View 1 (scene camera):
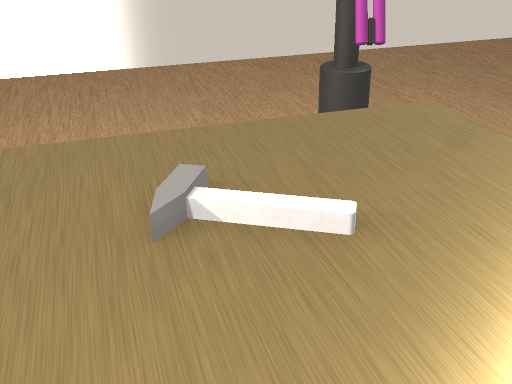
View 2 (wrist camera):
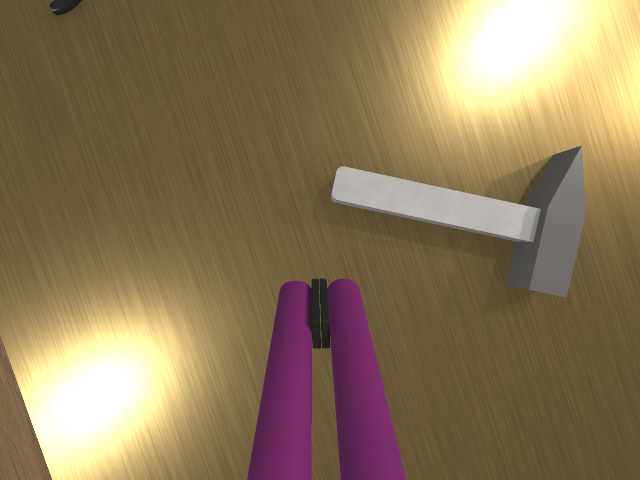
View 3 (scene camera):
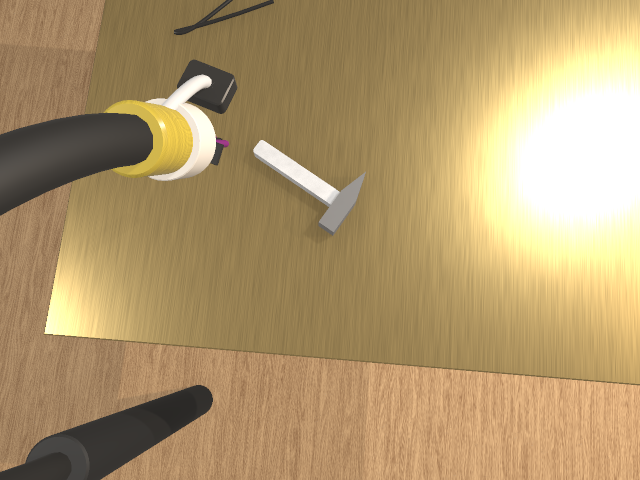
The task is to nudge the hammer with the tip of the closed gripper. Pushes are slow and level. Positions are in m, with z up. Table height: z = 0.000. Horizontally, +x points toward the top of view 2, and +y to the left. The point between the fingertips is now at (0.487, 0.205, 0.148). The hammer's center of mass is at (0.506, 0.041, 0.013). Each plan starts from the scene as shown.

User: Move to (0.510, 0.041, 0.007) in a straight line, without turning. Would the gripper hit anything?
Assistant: Yes

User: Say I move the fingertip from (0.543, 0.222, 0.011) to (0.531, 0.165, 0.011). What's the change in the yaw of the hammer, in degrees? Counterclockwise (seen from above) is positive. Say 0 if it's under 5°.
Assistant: 0

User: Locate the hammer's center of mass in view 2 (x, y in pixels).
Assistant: (537, 231)

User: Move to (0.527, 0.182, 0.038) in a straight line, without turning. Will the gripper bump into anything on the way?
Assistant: No.

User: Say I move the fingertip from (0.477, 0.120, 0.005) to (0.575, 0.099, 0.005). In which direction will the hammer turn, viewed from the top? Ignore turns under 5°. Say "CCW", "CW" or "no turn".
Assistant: CW

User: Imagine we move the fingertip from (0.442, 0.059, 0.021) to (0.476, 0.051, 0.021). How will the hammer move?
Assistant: It slides along with almost no turn.

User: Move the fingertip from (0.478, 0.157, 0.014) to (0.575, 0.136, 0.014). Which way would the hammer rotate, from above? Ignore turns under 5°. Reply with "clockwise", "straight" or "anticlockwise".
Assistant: clockwise

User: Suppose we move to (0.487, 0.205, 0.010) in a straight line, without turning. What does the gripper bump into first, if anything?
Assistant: Nothing

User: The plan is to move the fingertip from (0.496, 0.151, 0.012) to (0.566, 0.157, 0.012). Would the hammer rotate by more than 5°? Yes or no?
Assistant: Yes

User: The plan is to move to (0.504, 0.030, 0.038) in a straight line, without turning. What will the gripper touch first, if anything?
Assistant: Nothing

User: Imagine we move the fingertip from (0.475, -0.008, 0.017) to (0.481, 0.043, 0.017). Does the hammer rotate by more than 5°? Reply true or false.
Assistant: true
